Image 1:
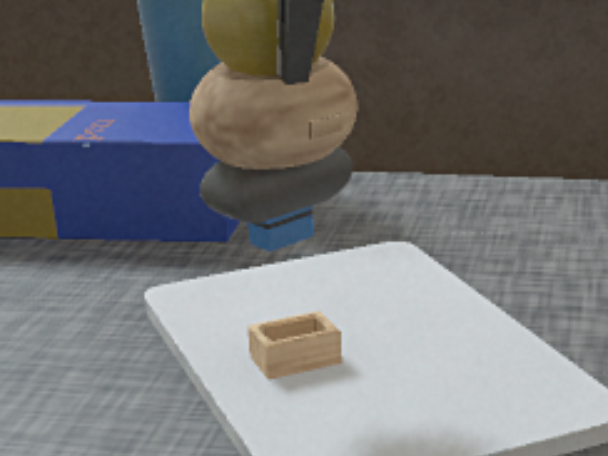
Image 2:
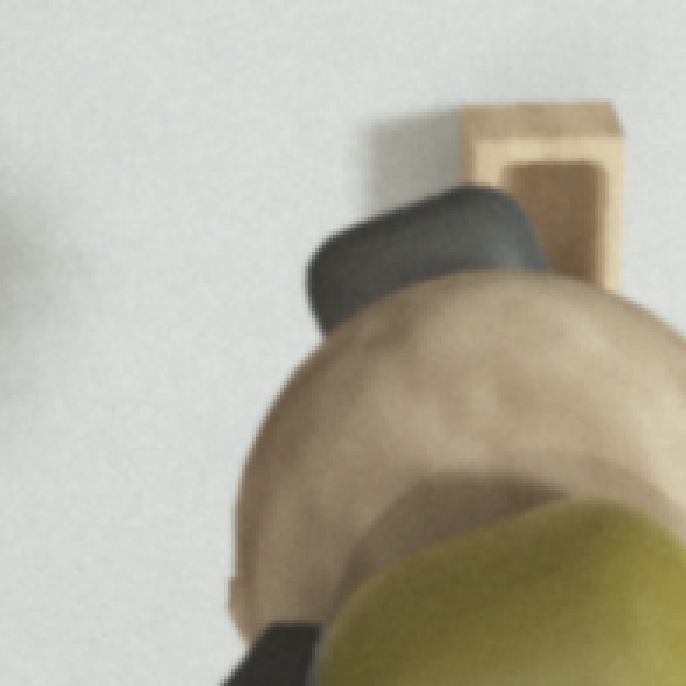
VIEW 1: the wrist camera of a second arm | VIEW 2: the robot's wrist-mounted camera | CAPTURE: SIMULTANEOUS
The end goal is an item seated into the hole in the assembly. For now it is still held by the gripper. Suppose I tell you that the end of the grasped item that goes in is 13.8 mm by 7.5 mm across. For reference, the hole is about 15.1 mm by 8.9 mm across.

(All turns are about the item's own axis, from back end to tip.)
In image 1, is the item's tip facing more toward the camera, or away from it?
Away
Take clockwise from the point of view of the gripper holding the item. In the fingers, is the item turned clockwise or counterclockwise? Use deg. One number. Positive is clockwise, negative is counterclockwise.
-20
